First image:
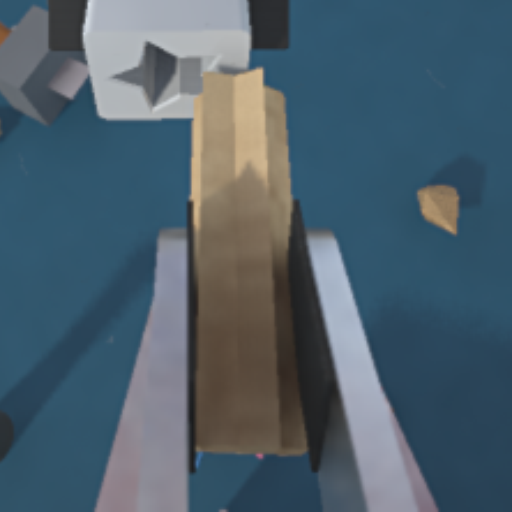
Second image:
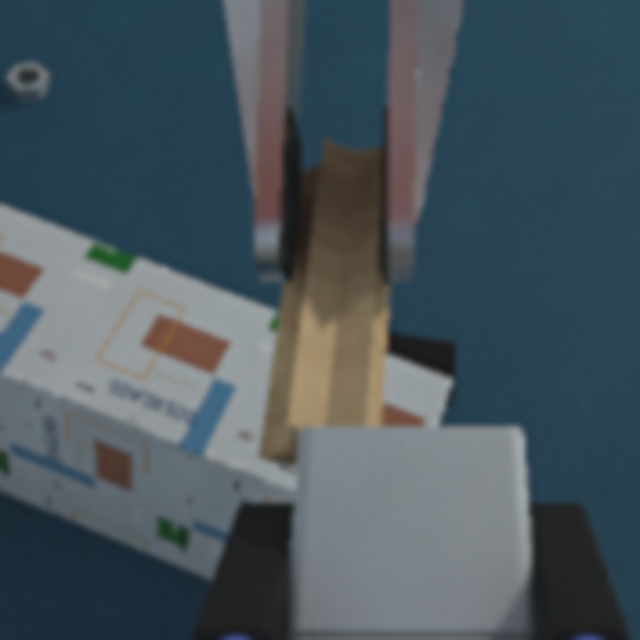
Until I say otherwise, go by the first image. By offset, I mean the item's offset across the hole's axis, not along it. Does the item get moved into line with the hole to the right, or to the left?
left
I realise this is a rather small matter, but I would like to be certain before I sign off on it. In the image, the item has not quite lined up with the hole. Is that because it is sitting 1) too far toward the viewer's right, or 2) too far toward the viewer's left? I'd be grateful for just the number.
1
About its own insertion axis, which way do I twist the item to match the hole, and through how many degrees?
Clockwise, through 27 degrees.
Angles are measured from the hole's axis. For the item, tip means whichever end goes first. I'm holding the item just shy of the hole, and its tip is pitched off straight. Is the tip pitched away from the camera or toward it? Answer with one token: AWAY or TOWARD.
TOWARD
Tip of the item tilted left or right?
Right
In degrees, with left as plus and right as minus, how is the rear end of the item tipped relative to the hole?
+2°
